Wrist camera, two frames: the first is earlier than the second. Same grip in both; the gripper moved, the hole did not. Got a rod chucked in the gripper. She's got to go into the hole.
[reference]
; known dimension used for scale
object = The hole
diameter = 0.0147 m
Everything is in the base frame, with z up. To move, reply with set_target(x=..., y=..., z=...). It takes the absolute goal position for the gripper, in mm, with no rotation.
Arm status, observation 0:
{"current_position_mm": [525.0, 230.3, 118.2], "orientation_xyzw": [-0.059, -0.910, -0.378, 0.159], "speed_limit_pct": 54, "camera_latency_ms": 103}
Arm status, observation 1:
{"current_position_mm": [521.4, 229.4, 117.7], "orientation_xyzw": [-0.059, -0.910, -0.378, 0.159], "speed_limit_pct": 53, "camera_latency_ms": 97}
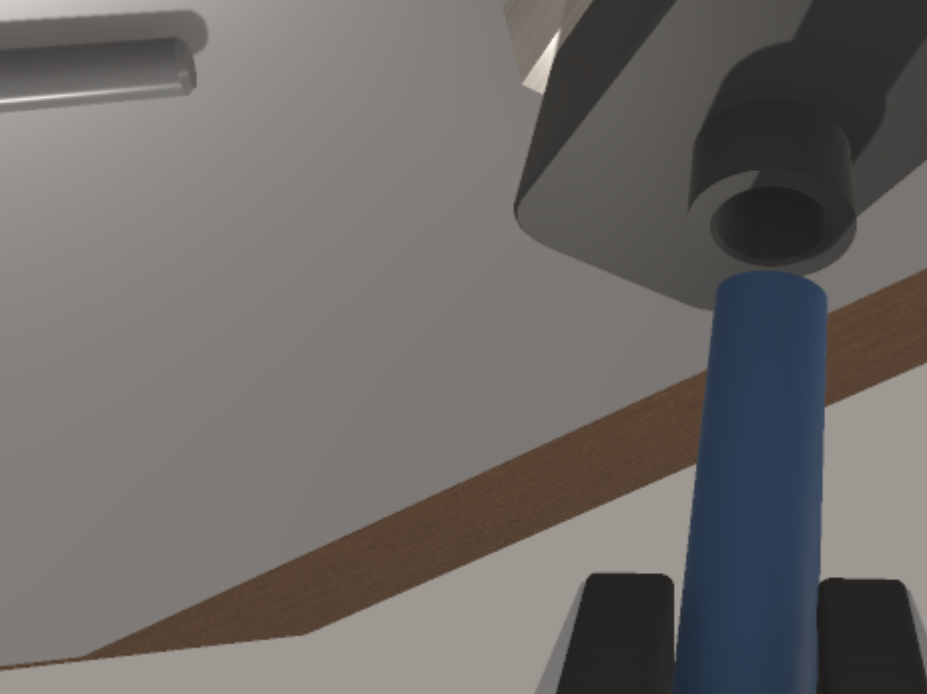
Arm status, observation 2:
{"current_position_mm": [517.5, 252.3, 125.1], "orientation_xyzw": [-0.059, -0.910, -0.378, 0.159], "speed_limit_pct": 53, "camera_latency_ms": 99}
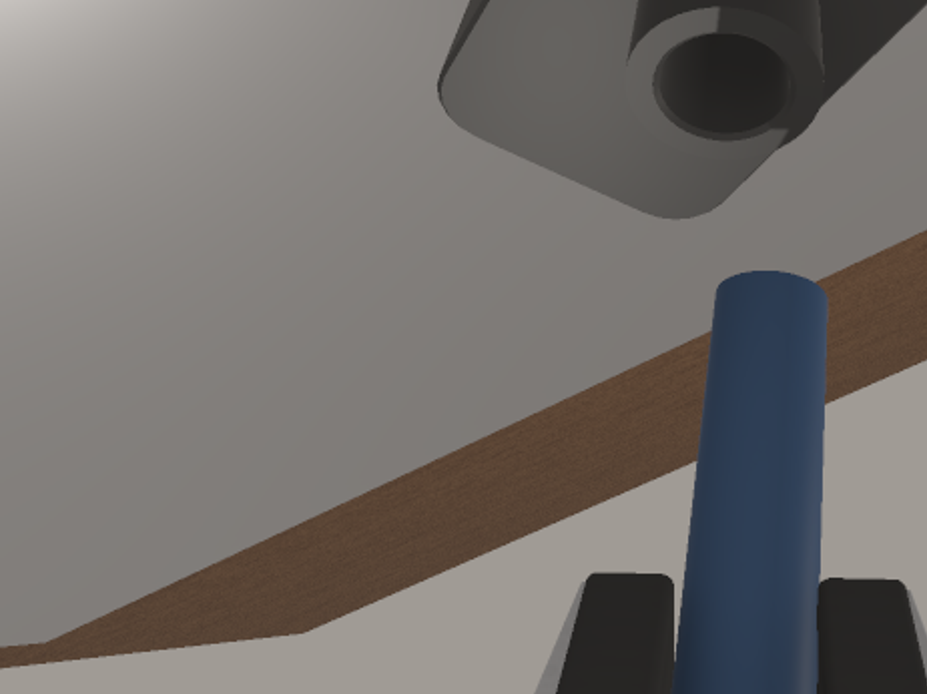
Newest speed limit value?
53%
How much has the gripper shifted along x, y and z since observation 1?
[-3.9, 22.9, 7.4]
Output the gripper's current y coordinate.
252.3 mm
